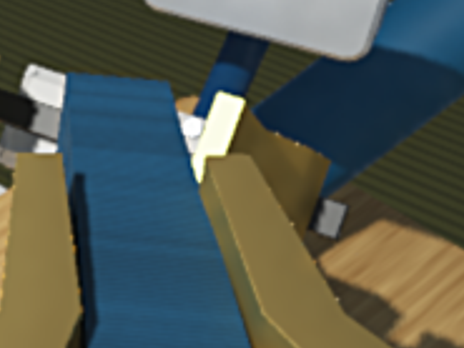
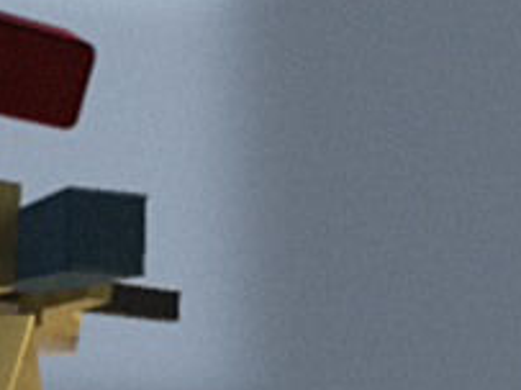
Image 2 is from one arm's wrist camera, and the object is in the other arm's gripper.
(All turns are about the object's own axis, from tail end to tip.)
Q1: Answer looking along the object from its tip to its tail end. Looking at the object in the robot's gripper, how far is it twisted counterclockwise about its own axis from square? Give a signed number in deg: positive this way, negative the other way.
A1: 4.1
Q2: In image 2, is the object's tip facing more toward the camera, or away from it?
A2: Toward
